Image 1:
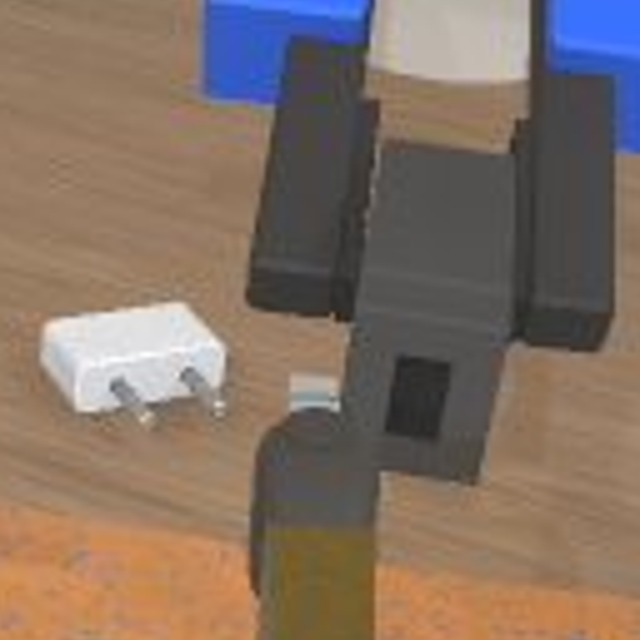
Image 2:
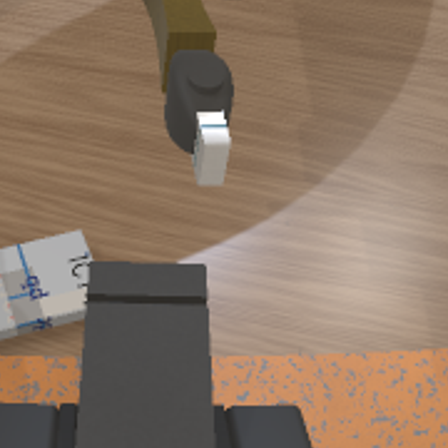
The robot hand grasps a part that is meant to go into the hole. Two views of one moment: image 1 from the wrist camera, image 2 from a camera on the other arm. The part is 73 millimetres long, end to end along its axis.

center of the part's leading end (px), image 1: (310, 415)
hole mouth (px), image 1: (417, 400)
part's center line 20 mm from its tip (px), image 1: (313, 545)
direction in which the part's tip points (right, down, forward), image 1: [0.02, -0.45, 0.89]
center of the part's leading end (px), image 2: (214, 165)
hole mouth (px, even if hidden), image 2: (145, 310)
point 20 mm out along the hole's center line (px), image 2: (146, 218)
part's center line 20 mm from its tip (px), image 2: (194, 86)
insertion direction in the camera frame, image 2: [-0.05, 0.62, -0.78]
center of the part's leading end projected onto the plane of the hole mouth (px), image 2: (222, 259)
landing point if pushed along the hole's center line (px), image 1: (333, 297)
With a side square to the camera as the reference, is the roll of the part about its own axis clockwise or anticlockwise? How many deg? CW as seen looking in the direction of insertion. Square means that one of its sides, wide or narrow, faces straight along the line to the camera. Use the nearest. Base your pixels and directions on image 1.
6° clockwise
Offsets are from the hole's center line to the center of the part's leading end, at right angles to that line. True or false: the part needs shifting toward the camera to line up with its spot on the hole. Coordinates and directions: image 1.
False
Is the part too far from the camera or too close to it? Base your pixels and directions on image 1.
Too close to the camera, by 11.4 mm.
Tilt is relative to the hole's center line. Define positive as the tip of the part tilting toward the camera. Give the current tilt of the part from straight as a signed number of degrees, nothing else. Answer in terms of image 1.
-4
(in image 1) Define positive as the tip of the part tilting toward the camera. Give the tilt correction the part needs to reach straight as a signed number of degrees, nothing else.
4
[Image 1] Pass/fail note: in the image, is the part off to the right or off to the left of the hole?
Off to the left
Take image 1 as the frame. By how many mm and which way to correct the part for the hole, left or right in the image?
10.2 mm right
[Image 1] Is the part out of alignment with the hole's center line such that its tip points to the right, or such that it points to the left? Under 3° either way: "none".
left
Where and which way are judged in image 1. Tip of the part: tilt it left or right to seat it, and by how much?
Right by 7°
